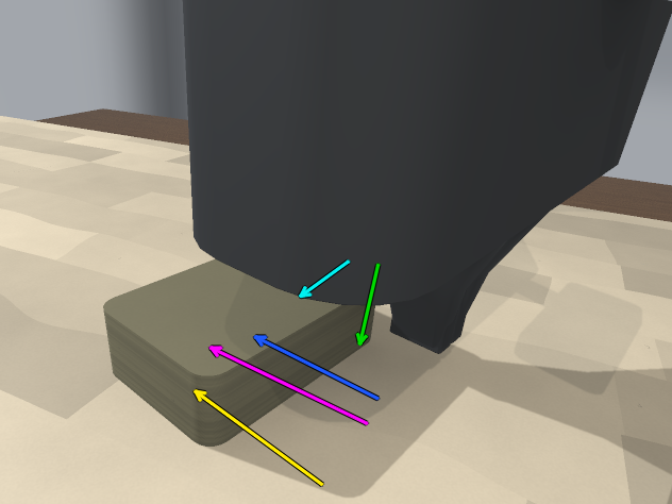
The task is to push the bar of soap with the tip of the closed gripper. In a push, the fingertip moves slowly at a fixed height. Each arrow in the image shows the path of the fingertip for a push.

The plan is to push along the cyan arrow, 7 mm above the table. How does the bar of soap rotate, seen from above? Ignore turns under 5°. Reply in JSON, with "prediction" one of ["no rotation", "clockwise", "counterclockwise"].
{"prediction": "no rotation"}
